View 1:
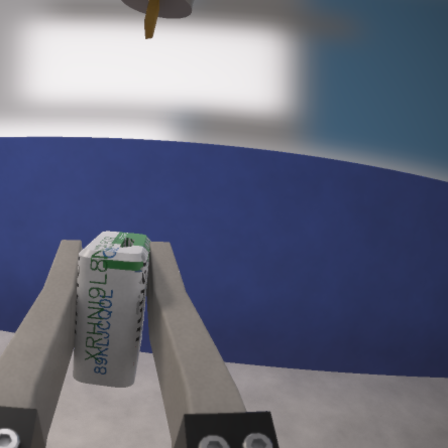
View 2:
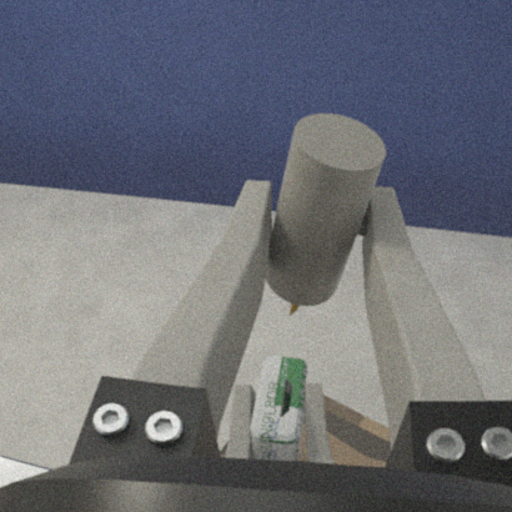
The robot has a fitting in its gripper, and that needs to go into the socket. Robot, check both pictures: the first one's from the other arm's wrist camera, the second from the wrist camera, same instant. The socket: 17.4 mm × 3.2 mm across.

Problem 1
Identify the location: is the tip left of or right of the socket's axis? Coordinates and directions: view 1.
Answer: right
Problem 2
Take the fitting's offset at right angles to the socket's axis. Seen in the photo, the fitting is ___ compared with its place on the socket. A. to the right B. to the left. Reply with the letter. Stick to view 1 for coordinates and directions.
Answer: A
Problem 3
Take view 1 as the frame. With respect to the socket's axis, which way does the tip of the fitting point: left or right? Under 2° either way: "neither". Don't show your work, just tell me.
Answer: left
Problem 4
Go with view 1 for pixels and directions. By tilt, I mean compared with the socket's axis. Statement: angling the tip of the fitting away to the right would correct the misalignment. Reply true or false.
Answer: true
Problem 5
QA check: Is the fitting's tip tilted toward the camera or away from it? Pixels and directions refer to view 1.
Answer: The tip is tilted 3° away from the camera.
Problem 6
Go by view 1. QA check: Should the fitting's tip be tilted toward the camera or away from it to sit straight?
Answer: The tip should be tilted 3° toward the camera.
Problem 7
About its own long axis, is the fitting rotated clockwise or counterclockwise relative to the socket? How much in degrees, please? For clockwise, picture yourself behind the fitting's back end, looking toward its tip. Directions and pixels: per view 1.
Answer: 2° counterclockwise
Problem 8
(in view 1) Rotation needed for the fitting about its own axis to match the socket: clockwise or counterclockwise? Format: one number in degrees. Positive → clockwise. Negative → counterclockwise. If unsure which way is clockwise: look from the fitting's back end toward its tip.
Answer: +2
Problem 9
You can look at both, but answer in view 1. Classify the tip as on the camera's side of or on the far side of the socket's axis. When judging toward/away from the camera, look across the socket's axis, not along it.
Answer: camera's side
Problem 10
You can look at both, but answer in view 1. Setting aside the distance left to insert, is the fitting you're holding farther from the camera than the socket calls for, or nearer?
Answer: Nearer
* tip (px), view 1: (148, 32)
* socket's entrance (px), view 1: (128, 242)
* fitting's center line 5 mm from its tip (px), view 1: (152, 16)
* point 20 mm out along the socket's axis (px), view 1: (132, 172)
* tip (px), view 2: (295, 295)
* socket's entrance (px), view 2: (286, 398)
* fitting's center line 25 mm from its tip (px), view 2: (314, 229)
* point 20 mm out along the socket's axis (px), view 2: (287, 366)
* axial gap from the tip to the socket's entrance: 60 mm
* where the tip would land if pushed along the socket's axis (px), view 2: (292, 408)
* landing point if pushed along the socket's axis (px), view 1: (136, 245)
